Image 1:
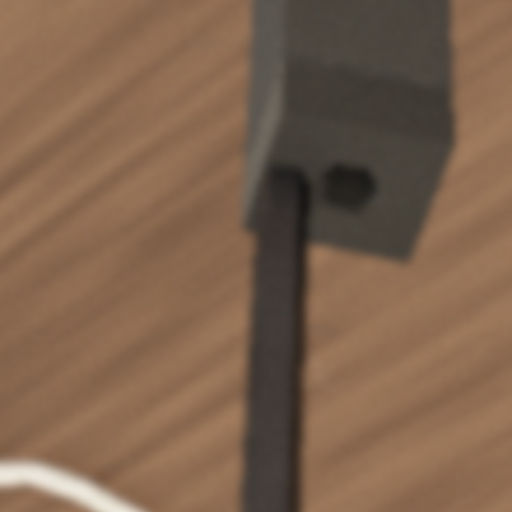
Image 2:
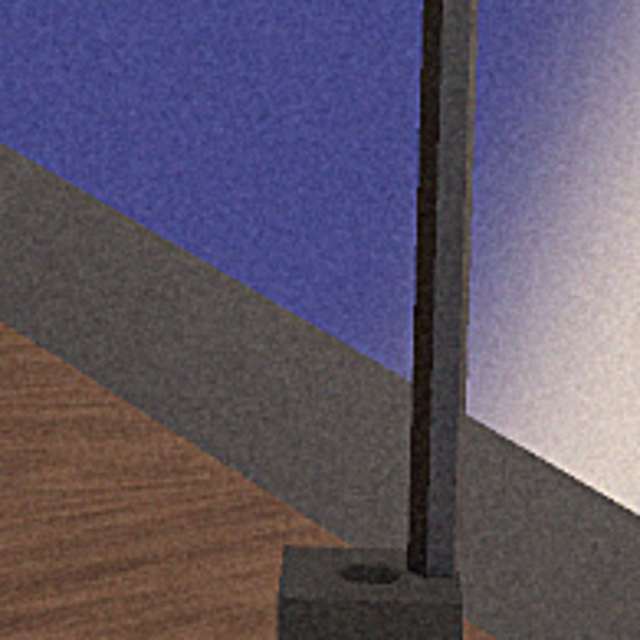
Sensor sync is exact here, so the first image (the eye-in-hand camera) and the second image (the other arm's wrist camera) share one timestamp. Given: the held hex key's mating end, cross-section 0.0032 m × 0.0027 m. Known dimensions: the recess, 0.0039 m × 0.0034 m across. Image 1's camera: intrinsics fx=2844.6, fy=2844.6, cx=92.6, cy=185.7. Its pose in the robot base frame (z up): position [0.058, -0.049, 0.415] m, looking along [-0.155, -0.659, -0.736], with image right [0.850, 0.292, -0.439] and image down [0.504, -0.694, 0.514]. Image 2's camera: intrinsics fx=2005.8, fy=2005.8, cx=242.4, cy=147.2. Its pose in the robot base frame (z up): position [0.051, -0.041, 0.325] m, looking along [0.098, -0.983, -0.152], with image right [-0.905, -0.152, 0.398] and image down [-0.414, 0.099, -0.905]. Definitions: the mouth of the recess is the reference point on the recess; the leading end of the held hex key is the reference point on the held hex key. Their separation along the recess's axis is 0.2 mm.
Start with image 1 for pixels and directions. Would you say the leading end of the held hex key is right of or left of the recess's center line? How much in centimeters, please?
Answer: Left, 0.36 cm
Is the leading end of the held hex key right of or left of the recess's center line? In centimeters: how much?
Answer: Left, 0.36 cm
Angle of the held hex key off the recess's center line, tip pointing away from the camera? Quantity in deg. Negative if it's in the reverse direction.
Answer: 0
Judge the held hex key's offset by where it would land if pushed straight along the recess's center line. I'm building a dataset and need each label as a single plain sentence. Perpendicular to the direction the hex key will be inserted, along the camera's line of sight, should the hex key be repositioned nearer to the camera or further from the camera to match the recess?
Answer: It should be repositioned further from the camera.
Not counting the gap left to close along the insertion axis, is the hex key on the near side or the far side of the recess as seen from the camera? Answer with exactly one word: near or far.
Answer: near
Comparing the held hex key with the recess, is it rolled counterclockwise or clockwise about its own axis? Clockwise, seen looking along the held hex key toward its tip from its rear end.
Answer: Counterclockwise
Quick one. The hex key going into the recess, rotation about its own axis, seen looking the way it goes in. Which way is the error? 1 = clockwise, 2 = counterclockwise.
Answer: 2
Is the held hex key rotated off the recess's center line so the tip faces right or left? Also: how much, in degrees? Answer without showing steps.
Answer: 0 deg
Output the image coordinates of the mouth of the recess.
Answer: (346, 189)
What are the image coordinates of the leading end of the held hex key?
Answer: (284, 181)
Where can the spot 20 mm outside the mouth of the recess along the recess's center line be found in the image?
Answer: (344, 446)
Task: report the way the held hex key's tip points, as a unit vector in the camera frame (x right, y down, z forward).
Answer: [0.08, -0.67, 0.74]
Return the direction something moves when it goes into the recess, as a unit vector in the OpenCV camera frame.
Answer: [0.07, -0.67, 0.74]
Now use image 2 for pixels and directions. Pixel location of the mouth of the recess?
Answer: (369, 573)
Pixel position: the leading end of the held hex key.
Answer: (434, 571)
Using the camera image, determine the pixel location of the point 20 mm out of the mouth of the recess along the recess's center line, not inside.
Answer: (376, 225)
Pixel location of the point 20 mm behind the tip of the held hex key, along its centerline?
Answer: (444, 223)
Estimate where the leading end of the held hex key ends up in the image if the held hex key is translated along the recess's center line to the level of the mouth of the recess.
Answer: (434, 574)
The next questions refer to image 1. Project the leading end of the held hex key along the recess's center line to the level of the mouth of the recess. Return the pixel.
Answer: (284, 179)
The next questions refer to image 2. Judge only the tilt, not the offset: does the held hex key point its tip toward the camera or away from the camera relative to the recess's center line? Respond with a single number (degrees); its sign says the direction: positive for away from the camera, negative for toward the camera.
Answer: 0
